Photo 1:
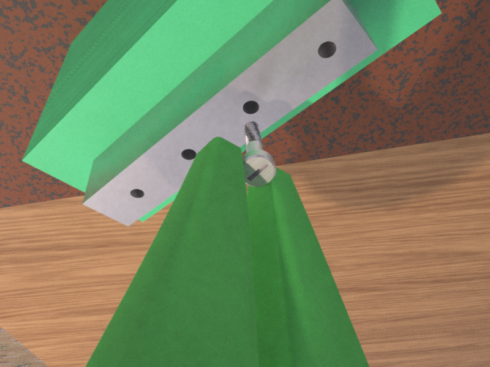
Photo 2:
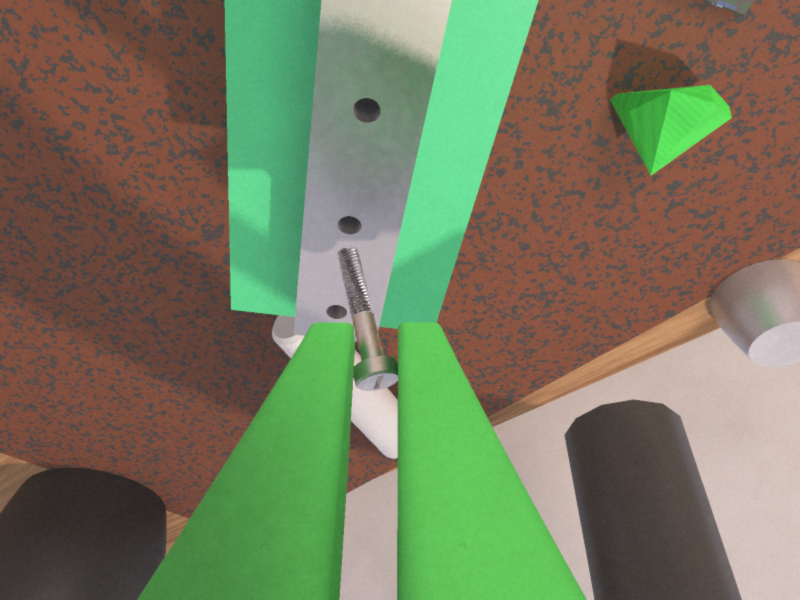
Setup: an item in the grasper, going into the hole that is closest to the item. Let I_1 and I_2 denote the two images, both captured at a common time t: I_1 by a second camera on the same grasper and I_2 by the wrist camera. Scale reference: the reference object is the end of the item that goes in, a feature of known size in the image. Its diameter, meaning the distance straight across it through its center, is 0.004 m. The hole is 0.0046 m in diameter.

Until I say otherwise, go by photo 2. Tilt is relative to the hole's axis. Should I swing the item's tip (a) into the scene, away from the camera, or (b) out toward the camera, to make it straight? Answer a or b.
a
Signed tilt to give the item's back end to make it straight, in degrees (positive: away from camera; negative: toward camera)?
-13°
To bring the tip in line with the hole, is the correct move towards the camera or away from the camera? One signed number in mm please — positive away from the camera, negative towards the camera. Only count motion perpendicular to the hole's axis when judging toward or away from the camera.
0.6
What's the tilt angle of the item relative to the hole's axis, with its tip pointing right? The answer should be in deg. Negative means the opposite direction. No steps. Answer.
-15
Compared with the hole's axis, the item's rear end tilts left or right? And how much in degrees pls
right, 15°
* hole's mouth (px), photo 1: [250, 107]
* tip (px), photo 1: [251, 127]
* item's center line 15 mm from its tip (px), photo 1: [254, 150]
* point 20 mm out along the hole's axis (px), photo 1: [257, 158]
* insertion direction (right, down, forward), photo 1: [-0.07, -0.74, 0.67]
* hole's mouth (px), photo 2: [349, 225]
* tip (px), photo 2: [347, 252]
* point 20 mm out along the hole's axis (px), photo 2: [342, 301]
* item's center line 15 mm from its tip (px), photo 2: [364, 323]
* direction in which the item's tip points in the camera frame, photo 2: [-0.23, -0.85, 0.47]
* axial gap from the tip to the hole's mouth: 8.1 mm
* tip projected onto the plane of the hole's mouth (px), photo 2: [350, 223]
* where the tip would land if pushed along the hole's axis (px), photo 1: [249, 108]
